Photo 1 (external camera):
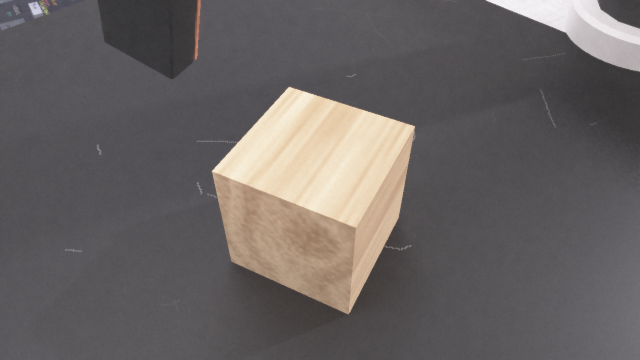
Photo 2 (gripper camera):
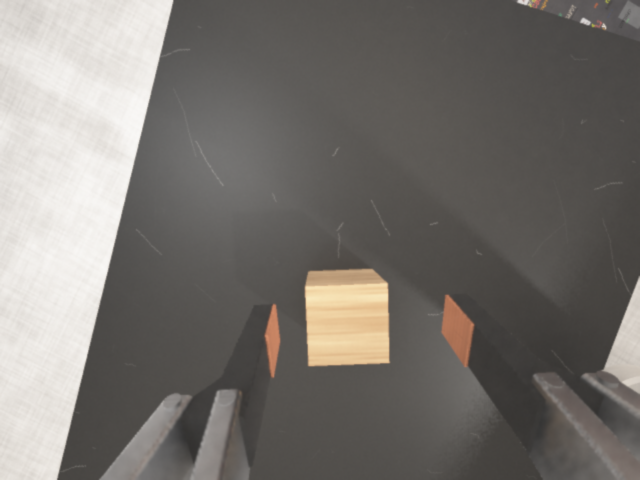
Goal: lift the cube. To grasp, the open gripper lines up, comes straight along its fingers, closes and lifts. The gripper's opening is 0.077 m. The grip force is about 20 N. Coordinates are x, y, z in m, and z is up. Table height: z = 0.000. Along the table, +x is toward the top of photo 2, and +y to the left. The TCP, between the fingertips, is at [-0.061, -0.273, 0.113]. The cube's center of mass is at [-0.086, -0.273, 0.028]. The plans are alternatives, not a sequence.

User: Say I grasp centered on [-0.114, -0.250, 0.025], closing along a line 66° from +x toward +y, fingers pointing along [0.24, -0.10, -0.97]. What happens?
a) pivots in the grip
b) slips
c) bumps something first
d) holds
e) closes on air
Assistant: b

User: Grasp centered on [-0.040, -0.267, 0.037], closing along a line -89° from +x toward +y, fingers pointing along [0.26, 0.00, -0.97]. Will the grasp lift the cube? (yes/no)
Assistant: no

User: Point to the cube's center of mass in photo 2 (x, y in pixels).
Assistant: [344, 311]

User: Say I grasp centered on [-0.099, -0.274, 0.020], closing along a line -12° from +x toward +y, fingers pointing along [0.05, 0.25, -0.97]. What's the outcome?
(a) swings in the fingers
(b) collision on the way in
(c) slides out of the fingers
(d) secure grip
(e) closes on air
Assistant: b

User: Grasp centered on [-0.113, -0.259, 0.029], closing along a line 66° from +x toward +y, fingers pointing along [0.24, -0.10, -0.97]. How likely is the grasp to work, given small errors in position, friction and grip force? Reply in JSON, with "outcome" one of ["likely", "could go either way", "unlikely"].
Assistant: {"outcome": "unlikely"}

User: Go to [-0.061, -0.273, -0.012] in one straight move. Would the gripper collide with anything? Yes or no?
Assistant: Yes

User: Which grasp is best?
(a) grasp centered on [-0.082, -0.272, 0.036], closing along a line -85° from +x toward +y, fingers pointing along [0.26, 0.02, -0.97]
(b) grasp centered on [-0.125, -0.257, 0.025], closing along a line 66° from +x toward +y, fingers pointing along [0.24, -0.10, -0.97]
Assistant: (a)

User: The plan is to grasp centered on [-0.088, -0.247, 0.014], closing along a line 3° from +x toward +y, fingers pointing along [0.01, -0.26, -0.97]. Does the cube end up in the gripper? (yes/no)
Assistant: yes

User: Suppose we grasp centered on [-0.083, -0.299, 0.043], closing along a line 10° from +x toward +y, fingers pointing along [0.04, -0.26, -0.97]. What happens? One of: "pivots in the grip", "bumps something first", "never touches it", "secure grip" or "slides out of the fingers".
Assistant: secure grip

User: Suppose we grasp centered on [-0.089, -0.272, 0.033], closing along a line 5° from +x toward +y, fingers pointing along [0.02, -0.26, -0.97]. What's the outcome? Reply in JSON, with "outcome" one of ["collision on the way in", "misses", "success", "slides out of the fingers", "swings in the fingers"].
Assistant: {"outcome": "success"}

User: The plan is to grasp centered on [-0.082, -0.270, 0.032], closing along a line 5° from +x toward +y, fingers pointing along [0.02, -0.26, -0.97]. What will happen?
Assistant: It's held firmly, and lifts cleanly.

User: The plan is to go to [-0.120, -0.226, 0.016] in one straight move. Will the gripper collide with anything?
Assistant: Yes

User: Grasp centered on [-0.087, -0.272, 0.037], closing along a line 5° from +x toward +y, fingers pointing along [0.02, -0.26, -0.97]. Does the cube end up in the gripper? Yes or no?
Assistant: Yes
